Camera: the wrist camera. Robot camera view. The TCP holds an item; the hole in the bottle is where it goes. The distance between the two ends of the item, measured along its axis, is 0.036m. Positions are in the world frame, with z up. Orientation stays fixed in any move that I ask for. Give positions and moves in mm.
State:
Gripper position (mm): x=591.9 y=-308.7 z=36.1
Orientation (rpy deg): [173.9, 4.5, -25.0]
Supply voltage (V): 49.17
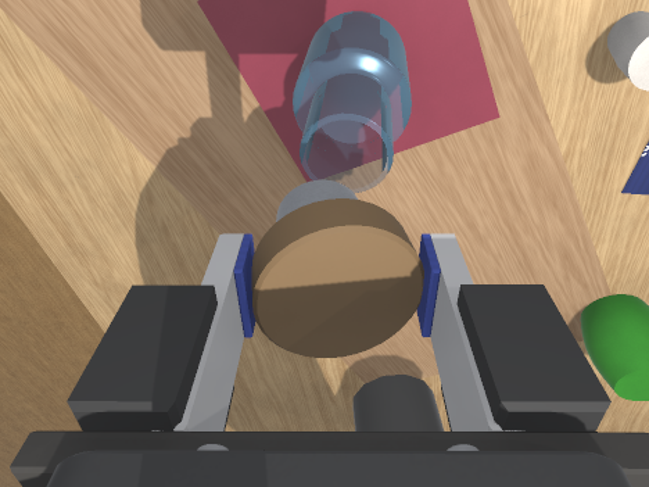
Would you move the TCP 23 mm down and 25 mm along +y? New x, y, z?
x=591.9 y=-283.7 z=13.1

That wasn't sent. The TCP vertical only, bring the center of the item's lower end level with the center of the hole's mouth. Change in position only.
x=0.0 y=0.0 z=-36.6

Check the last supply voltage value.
49.17 V
